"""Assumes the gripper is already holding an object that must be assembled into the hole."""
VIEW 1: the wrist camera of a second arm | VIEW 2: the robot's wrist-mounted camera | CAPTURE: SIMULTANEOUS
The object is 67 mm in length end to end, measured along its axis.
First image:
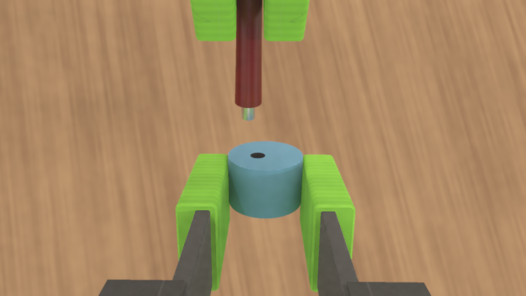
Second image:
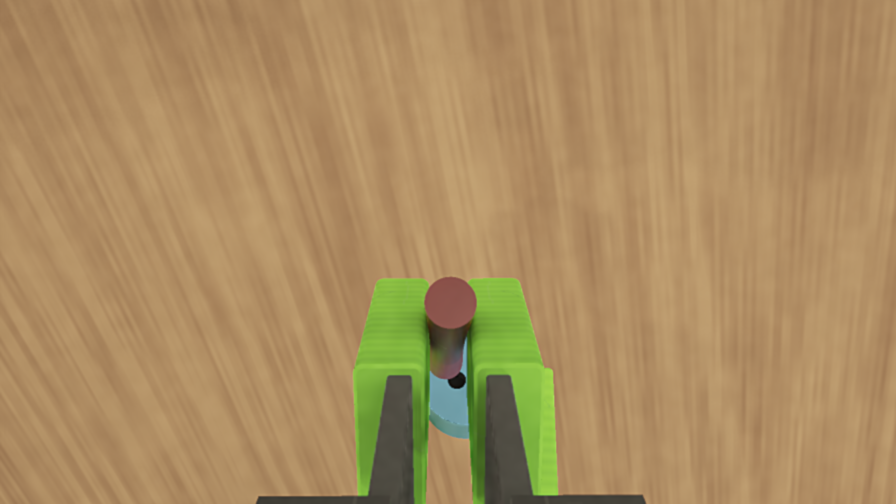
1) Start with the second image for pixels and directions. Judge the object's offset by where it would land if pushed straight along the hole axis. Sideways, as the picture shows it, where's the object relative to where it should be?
Too far left
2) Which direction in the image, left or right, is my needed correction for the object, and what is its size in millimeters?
Right, 2.9 mm
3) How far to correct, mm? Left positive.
-2.9 mm
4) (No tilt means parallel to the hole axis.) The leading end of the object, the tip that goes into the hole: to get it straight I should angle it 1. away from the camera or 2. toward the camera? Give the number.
2
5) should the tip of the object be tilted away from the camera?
no
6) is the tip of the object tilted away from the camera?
yes
